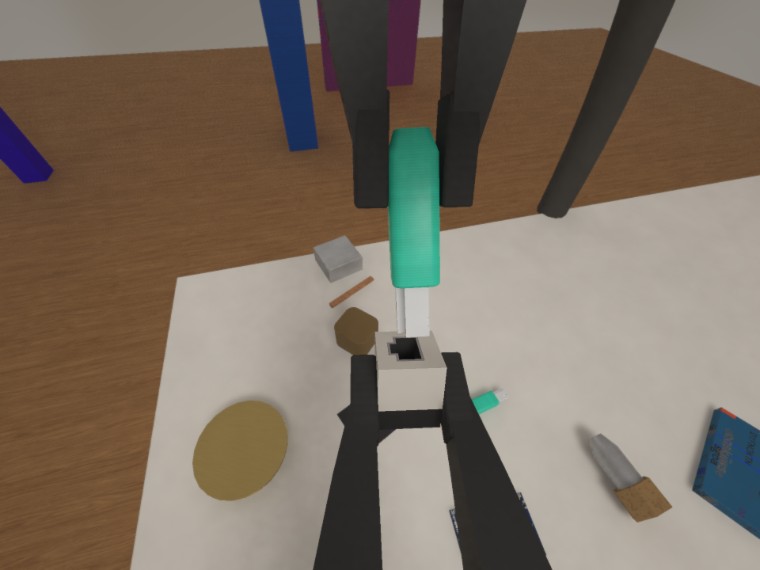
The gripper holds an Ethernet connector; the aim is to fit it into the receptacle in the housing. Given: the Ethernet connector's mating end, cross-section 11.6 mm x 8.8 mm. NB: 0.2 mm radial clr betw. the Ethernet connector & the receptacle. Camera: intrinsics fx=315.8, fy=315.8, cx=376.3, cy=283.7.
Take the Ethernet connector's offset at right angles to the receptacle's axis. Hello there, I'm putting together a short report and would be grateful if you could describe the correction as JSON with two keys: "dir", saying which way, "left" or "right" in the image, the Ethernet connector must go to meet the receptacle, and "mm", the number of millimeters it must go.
{"dir": "left", "mm": 2}
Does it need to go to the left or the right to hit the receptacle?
left
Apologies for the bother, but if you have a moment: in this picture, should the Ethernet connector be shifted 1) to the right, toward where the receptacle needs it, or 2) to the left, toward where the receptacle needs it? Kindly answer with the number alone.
2
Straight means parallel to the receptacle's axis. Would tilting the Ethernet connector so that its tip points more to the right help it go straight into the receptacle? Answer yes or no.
no
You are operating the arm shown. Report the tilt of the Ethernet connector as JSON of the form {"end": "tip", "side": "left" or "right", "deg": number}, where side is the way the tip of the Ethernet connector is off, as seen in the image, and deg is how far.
{"end": "tip", "side": "right", "deg": 5}
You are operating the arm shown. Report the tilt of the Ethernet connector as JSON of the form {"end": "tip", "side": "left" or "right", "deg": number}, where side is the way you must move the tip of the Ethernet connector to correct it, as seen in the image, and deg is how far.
{"end": "tip", "side": "left", "deg": 5}
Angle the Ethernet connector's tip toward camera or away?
away
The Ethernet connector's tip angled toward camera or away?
toward
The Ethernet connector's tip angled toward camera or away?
toward
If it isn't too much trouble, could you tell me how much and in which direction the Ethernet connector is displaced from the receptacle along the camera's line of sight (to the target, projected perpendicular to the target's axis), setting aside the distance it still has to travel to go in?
4 mm toward the camera
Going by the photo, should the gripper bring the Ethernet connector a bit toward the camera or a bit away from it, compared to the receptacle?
A bit away from the camera, 4 mm.
